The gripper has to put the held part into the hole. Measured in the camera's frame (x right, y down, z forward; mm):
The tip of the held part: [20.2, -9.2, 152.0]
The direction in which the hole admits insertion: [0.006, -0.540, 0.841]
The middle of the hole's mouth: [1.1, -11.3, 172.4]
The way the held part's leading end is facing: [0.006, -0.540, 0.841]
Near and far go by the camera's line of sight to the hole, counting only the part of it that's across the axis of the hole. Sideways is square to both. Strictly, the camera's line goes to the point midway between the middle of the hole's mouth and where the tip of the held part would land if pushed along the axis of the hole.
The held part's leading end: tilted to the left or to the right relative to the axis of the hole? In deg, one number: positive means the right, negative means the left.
0
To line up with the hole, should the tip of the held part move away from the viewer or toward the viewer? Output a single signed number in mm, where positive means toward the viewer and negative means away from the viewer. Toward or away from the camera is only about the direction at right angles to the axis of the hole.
-6.8
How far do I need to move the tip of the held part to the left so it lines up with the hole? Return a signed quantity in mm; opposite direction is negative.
20.2
